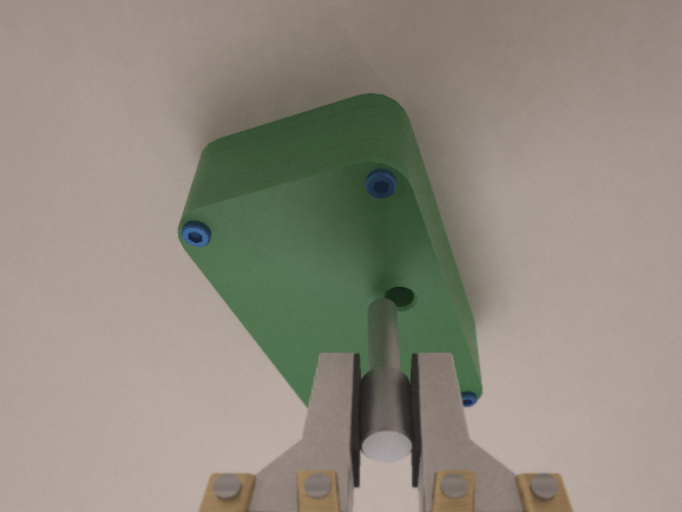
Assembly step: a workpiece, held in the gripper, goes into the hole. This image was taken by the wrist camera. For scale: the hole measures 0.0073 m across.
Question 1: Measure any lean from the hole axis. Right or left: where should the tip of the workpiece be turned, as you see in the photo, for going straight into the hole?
right
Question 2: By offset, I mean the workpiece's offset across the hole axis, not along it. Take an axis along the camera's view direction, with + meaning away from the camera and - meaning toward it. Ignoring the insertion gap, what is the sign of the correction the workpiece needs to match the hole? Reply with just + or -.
+
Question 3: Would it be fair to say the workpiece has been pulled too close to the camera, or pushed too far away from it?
pulled
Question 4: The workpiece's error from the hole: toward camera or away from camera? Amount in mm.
Toward camera, 1.0 mm.
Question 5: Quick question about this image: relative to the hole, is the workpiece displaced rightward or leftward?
It's displaced leftward.
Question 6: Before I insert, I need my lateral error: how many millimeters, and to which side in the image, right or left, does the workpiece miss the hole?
4.1 mm, left
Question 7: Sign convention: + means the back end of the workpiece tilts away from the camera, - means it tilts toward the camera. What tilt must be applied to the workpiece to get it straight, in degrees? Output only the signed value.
+10
